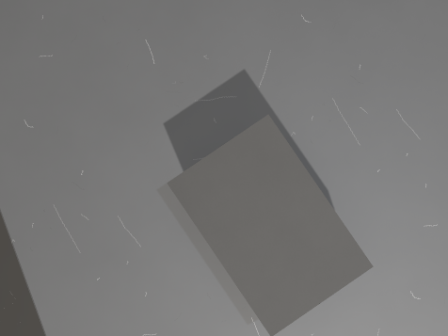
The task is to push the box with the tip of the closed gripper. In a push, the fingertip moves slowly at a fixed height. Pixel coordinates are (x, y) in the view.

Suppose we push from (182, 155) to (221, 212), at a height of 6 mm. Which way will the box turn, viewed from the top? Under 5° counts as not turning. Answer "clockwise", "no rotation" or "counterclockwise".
counterclockwise
